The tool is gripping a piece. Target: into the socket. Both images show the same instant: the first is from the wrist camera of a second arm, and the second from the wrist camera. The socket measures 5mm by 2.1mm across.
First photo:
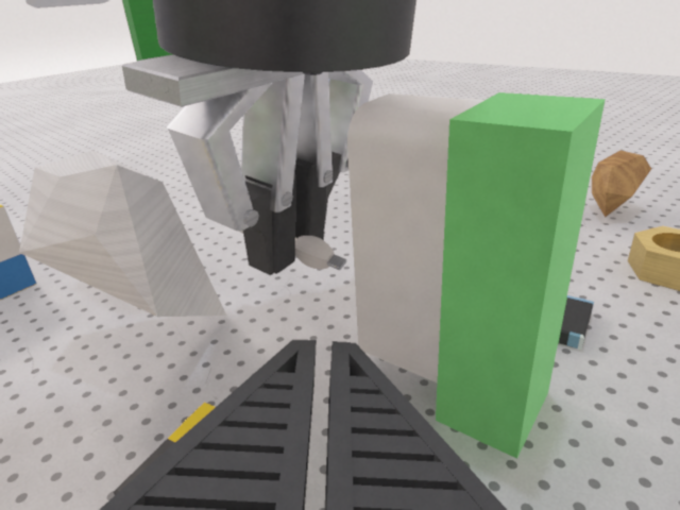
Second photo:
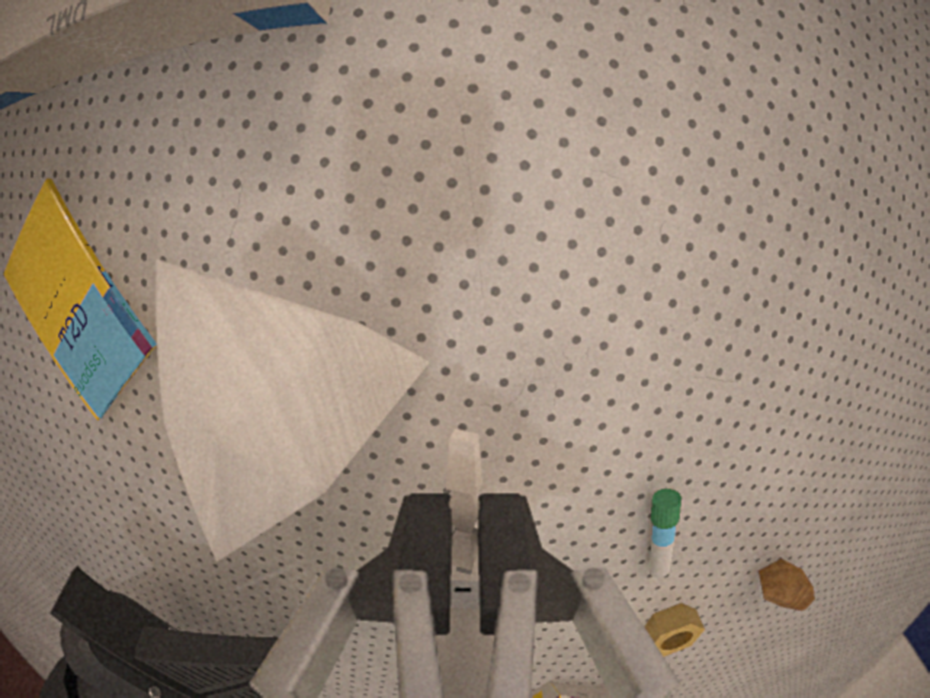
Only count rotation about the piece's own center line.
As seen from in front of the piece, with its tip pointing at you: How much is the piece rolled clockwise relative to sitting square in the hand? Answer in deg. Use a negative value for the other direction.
-18

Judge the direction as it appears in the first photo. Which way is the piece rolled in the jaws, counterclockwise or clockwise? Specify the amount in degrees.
counterclockwise, 18 deg

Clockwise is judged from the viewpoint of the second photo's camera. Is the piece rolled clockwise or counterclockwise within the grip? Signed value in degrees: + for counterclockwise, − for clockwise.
-18
